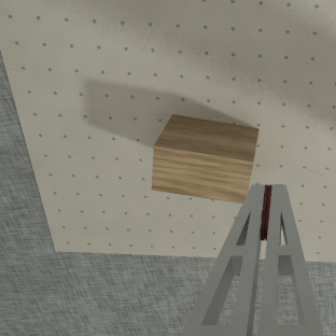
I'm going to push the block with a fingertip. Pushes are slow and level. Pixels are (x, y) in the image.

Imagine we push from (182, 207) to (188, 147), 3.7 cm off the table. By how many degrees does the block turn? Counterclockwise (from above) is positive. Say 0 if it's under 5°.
-38
